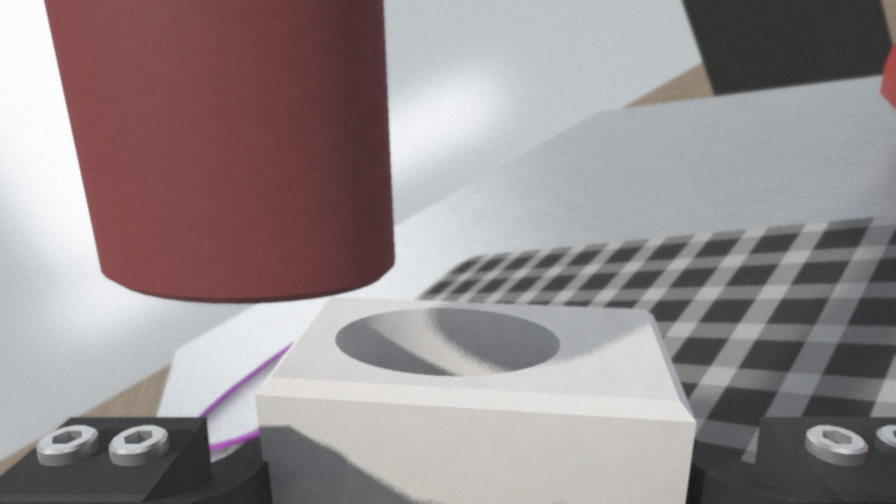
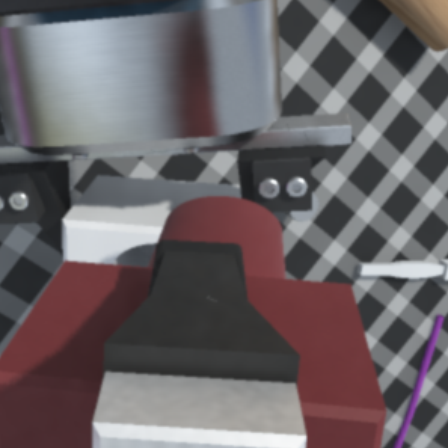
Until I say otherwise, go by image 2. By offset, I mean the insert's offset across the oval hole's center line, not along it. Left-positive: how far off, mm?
-13.5 mm
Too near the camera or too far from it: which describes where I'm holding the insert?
Too near the camera.
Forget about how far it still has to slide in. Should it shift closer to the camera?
No
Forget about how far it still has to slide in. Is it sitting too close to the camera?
Yes
